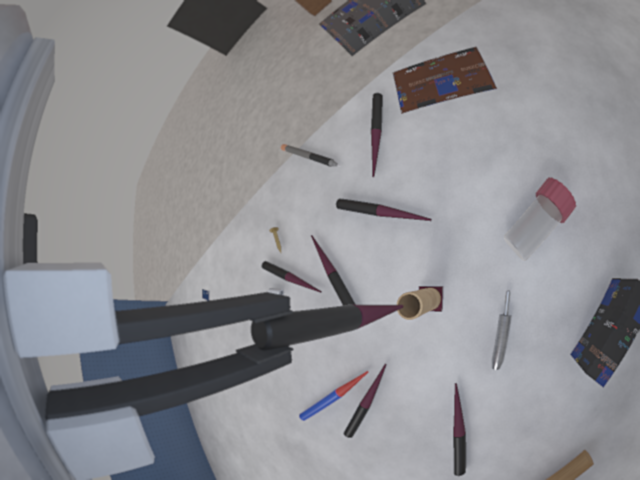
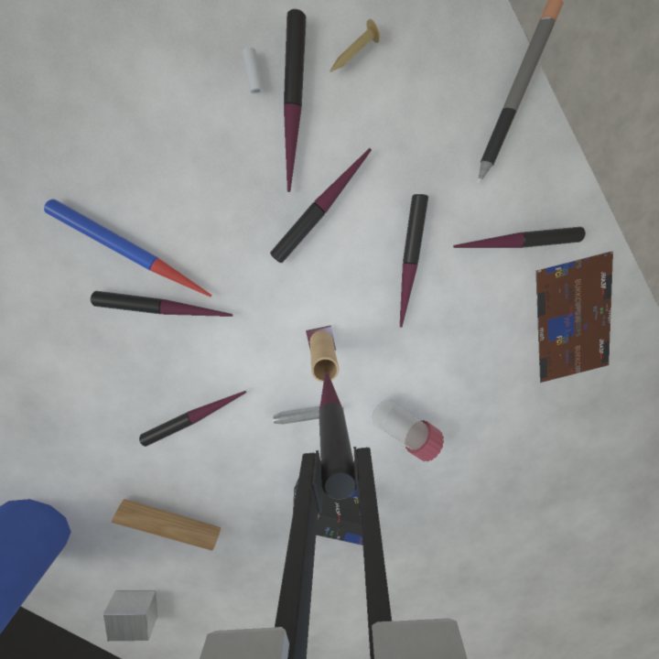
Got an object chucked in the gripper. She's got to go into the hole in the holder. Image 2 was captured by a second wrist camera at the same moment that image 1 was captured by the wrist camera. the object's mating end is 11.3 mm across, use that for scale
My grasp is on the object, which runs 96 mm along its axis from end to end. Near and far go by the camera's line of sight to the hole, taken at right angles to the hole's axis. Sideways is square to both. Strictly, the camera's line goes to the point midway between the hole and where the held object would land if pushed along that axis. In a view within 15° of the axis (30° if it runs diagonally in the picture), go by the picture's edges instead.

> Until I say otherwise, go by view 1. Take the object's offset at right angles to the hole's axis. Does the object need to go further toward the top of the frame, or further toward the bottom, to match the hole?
Further toward the bottom
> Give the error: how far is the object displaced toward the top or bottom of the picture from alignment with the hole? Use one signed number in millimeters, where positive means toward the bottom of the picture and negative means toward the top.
-1.1 mm
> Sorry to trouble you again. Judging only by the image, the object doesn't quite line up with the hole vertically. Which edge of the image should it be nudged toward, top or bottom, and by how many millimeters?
Bottom, 1.1 mm
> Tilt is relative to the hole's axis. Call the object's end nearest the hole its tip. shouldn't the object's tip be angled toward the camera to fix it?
no
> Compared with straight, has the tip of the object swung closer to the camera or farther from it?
closer
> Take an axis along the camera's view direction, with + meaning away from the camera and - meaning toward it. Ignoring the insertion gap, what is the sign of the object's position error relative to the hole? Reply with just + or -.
+
